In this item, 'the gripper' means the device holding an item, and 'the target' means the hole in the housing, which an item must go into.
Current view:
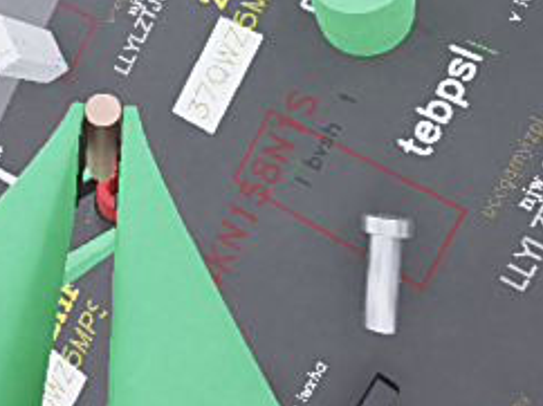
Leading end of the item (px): [102, 167]
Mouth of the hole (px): [120, 186]
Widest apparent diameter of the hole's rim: 24 px
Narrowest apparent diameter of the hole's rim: 24 px
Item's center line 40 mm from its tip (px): [103, 113]
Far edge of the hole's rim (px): [120, 174]
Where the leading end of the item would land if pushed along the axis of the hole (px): [101, 197]

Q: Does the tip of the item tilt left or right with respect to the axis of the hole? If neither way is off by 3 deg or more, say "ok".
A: ok

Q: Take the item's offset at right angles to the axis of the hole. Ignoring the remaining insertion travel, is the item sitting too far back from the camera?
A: No.

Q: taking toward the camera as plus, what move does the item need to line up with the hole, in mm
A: -4 mm
